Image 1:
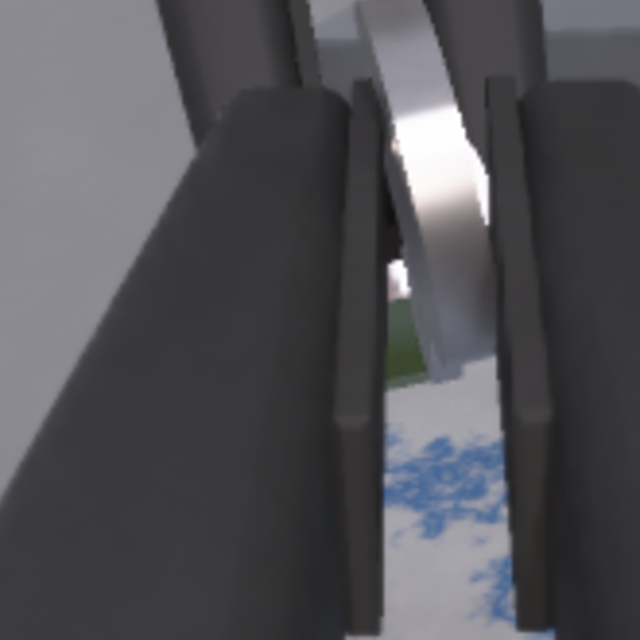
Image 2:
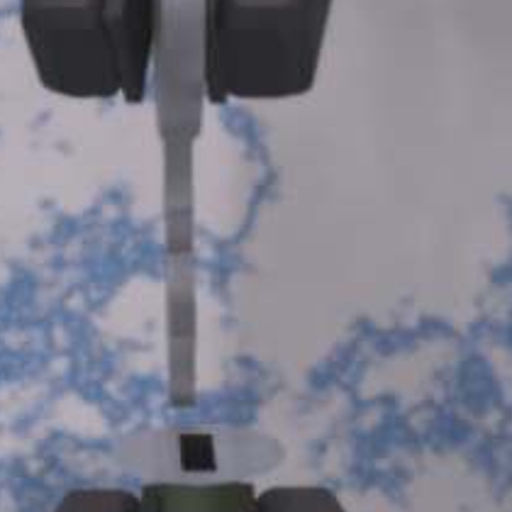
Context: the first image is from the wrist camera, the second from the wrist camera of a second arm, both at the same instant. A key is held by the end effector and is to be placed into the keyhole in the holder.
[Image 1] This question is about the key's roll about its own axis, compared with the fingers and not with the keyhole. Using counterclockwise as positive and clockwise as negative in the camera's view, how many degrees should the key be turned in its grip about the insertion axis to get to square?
-12.7°
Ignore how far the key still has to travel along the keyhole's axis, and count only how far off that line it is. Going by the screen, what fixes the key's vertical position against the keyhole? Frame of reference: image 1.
Bring it higher
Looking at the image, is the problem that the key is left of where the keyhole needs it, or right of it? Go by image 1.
It's right of it.
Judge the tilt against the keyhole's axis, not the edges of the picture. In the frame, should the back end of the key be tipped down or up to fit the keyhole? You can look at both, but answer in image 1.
down
